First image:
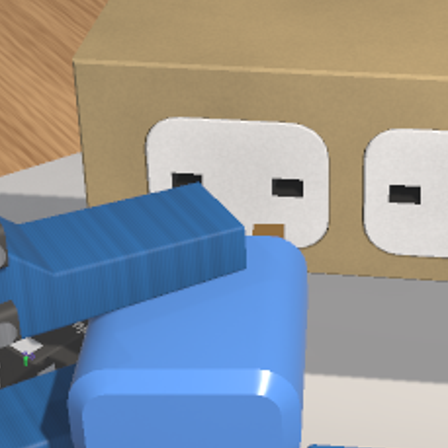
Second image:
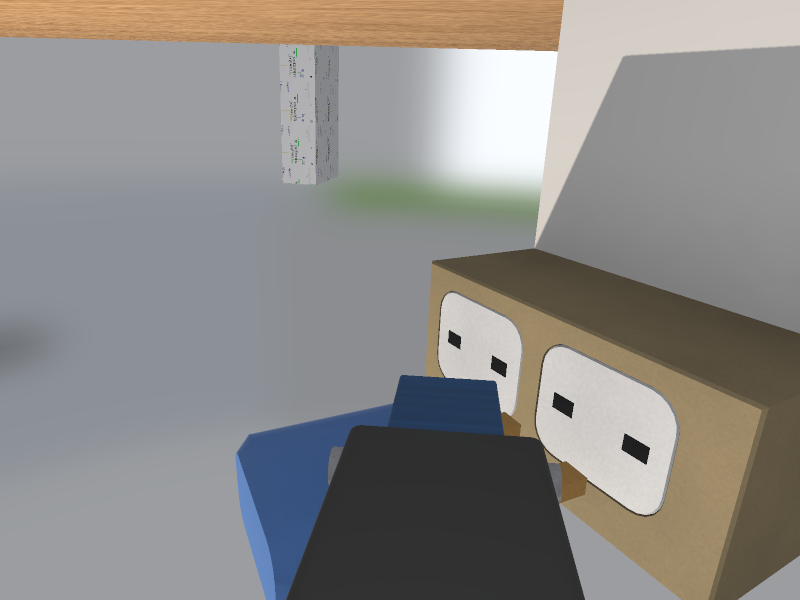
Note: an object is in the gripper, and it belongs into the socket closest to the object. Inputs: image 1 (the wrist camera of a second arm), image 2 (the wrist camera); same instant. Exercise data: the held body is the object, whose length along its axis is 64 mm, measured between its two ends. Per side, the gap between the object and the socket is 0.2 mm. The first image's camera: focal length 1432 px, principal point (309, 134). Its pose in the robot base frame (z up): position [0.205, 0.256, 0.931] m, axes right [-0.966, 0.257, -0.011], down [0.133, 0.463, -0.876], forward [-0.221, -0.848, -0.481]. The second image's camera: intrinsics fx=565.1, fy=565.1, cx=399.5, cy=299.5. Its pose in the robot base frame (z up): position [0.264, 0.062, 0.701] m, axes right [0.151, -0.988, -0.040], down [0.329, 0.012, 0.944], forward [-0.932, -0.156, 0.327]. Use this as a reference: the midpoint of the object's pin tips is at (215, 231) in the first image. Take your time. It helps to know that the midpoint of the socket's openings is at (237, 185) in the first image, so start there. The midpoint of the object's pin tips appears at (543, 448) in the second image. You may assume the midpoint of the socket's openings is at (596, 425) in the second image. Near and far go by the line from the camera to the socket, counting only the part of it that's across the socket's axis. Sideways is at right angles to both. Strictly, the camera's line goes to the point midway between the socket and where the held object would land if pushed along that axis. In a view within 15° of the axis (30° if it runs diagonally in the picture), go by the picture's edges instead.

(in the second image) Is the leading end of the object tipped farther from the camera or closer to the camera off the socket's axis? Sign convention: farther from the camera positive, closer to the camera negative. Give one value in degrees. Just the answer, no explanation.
-5
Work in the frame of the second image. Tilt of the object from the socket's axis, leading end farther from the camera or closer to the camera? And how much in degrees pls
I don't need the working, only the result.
5° closer
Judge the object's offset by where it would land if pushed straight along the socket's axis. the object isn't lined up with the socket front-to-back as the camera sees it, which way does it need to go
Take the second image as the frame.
back, away from the camera
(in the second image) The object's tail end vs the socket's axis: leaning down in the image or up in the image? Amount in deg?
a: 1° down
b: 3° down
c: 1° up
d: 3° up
d
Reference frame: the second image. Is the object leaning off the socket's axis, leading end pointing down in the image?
Yes
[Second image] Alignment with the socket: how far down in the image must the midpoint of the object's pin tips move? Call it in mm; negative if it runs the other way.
-0.9
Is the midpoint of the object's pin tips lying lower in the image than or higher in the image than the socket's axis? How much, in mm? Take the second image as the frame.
0.9 mm lower
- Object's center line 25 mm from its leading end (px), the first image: (204, 300)
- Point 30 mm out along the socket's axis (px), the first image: (211, 261)
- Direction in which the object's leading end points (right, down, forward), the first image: [0.03, -0.47, 0.88]
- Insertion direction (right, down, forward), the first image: [0.13, -0.48, 0.87]
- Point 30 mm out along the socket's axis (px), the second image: (501, 459)
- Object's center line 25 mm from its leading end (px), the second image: (445, 476)
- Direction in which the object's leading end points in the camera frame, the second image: [0.91, -0.12, 0.41]
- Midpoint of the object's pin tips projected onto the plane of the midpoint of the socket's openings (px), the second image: (600, 428)
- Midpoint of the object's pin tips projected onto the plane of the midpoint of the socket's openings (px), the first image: (231, 184)
